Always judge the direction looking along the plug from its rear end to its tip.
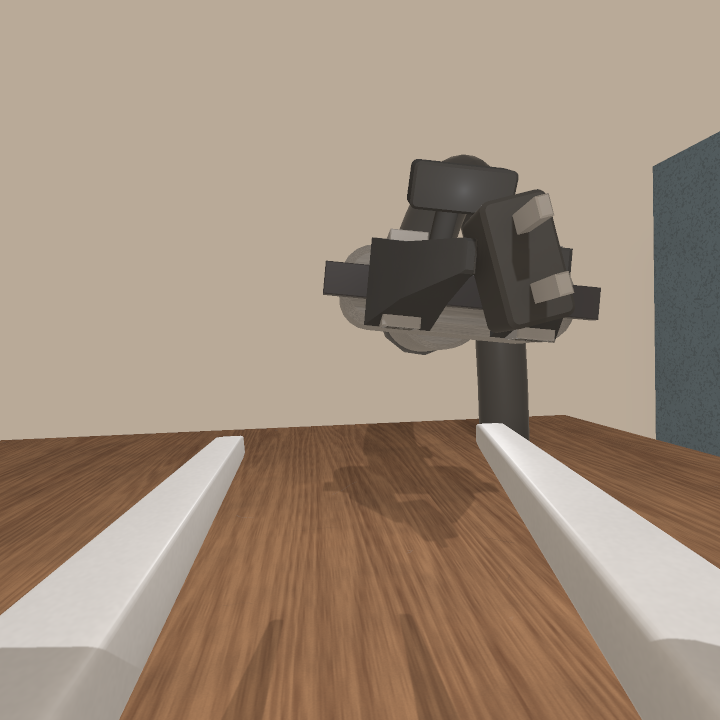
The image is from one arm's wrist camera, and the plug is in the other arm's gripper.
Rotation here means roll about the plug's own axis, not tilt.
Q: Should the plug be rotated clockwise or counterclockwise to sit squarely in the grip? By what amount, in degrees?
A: counterclockwise, 20°
